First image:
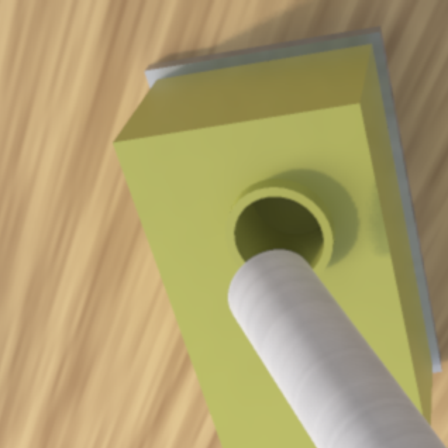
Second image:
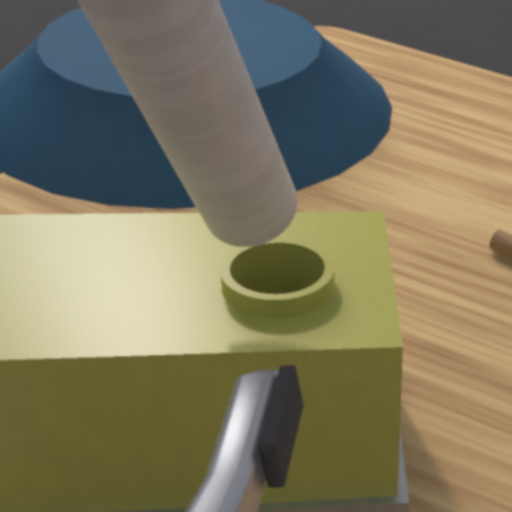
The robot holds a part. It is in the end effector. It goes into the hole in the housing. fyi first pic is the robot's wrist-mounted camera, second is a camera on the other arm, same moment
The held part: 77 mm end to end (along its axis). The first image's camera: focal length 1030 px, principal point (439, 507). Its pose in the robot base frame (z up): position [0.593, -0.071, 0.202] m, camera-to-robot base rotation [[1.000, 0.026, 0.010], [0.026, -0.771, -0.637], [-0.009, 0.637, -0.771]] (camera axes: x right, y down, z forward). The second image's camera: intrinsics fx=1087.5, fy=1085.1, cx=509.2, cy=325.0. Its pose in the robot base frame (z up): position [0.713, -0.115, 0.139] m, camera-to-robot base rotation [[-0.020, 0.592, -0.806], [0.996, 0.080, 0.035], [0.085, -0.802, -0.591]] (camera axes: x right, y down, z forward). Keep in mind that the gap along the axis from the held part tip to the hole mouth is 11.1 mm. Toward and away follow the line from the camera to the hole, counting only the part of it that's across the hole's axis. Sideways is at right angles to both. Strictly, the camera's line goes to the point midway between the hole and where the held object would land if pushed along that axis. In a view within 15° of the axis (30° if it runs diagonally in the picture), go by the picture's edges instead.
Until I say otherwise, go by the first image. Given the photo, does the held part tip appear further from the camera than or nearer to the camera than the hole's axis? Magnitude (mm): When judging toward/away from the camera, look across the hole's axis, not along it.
Further, 3.5 mm
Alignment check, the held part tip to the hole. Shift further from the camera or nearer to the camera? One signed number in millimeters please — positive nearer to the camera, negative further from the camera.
+3.5
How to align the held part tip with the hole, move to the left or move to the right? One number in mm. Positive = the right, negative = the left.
-1.2
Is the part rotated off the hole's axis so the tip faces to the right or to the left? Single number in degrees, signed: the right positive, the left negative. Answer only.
-29
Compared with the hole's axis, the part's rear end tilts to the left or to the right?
Right
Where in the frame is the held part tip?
(271, 290)
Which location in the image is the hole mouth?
(279, 239)
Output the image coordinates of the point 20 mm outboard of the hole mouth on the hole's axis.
(262, 296)
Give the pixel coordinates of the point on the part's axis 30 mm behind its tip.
(347, 399)
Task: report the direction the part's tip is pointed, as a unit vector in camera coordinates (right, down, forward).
[-0.46, -0.65, 0.60]
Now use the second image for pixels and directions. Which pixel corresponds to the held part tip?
(250, 206)
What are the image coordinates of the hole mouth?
(277, 267)
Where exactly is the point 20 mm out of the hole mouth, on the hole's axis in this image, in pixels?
(272, 157)
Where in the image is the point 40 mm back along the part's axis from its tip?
(166, 33)
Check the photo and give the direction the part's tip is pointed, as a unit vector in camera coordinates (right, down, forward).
[0.04, 0.43, 0.90]
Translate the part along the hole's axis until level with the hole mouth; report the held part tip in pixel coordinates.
(254, 265)
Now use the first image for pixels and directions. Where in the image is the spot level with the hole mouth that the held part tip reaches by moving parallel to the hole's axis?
(280, 259)
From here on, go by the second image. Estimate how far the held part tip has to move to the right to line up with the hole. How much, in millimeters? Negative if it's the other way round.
+3.6
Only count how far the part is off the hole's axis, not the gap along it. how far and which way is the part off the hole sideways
3.6 mm left
